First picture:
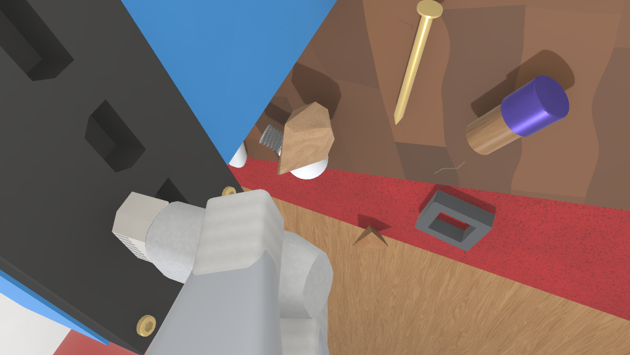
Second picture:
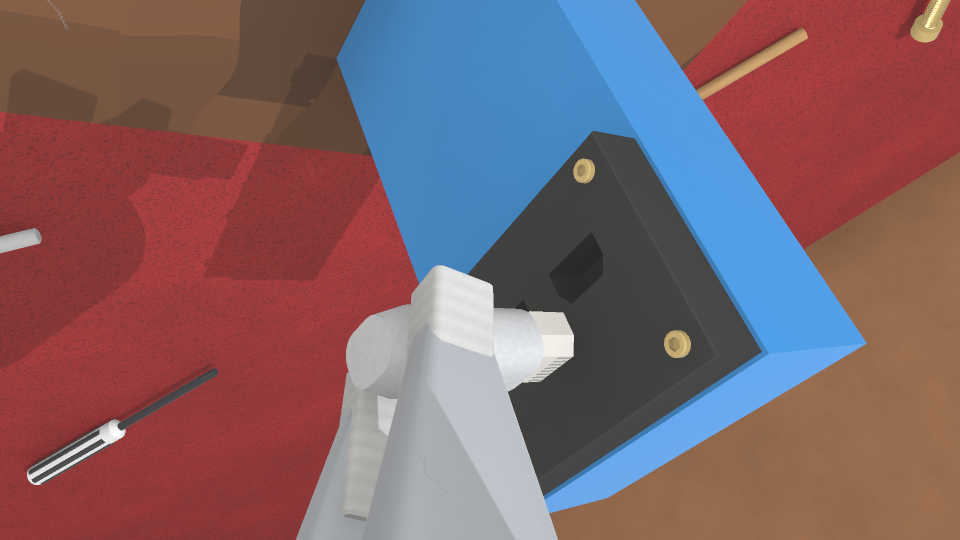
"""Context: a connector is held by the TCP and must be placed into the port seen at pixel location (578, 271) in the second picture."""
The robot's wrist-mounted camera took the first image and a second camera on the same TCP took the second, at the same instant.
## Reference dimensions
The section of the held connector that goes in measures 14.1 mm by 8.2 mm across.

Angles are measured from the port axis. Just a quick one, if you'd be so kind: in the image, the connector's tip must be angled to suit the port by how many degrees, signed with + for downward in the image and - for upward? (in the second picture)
-3°
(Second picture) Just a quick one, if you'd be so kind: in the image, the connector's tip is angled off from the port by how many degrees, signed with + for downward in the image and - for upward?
+3°
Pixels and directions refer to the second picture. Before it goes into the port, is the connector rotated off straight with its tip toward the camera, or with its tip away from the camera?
It's rotated with its tip away from the camera.
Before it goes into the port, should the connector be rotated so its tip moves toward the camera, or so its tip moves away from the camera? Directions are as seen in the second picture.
It should be rotated so its tip moves toward the camera.
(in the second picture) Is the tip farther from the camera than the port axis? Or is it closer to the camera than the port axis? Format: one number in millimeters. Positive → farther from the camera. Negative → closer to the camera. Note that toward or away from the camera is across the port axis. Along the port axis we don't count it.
3.3
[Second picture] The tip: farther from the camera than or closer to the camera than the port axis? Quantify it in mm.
Farther, 3.3 mm
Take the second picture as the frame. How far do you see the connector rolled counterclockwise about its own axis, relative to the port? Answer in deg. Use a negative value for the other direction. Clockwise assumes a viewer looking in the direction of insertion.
0
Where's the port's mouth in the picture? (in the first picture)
(173, 210)
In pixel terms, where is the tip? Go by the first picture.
(136, 227)
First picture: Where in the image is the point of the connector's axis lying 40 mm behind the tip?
(311, 283)
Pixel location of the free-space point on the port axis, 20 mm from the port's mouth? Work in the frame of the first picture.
(241, 225)
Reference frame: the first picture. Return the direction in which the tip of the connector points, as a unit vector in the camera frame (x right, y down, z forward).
[-0.89, -0.19, 0.41]
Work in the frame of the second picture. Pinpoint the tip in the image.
(549, 350)
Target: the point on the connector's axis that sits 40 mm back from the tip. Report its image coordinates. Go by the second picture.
(374, 352)
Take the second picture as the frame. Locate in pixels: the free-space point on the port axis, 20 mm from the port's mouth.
(498, 270)
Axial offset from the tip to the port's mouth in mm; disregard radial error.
5.4 mm
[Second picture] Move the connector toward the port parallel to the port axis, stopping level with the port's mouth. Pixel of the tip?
(569, 348)
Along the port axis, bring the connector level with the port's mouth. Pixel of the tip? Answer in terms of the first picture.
(118, 223)
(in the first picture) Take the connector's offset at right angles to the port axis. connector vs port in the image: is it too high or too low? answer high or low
low
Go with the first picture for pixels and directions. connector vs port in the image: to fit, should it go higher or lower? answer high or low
high
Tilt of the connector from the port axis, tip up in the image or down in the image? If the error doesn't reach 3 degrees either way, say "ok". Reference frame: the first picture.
ok
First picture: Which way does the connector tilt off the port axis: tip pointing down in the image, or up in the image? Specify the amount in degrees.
Up, 2 degrees
